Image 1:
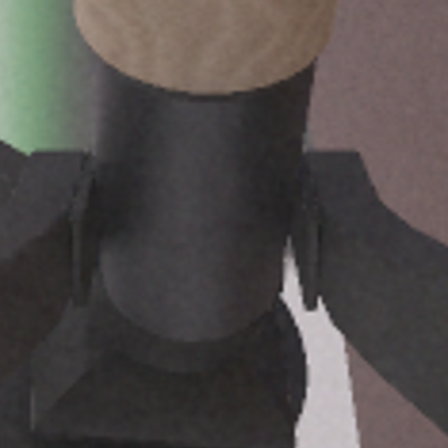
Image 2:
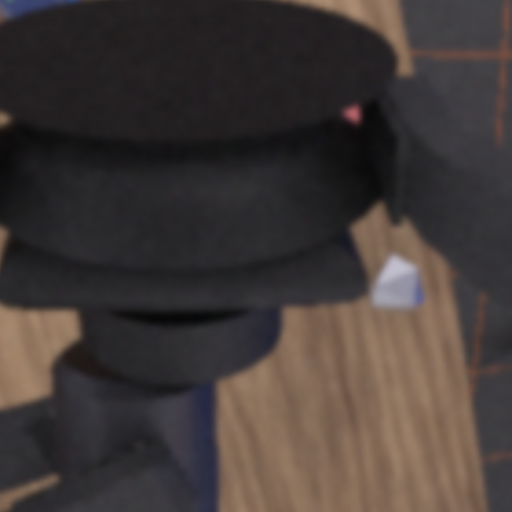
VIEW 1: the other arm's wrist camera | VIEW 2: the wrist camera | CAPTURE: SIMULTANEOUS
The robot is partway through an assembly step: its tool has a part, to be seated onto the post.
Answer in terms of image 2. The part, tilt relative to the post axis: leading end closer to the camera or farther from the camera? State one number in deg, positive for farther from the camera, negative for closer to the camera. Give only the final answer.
13
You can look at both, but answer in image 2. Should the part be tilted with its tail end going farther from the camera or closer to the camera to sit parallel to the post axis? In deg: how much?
farther, 13°
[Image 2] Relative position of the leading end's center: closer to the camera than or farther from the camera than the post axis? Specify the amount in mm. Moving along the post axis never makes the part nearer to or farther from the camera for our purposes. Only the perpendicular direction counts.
farther, 0.1 mm
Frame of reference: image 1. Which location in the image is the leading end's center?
(189, 252)
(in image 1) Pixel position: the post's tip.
(191, 273)
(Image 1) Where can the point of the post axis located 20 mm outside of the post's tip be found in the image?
(187, 347)
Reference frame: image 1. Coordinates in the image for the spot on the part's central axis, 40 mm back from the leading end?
(131, 380)
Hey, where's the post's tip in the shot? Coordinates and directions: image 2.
(132, 352)
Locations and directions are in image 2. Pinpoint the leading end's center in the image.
(180, 323)
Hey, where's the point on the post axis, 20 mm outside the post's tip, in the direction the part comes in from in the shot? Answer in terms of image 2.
(127, 225)
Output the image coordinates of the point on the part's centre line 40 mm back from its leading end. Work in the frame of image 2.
(176, 68)
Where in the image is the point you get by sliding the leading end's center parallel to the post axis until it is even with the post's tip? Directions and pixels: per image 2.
(181, 351)
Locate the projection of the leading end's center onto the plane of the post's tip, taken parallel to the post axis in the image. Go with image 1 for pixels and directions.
(190, 233)
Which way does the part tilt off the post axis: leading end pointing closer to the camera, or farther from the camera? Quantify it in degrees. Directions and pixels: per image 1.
farther, 1°
